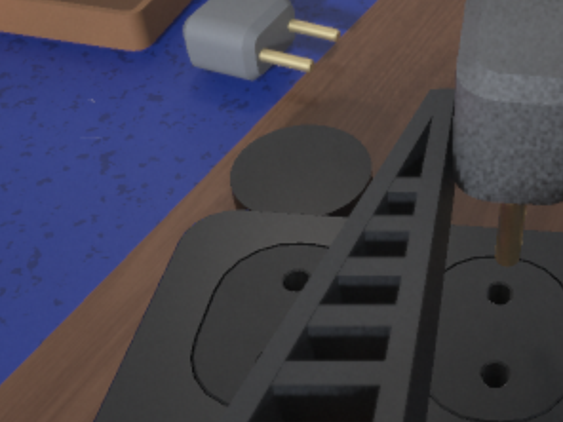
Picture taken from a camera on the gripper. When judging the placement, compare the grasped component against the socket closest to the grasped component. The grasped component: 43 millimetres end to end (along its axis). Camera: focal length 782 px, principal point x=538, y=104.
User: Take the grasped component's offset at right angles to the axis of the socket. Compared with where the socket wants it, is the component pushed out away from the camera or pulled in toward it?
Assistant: Pushed out
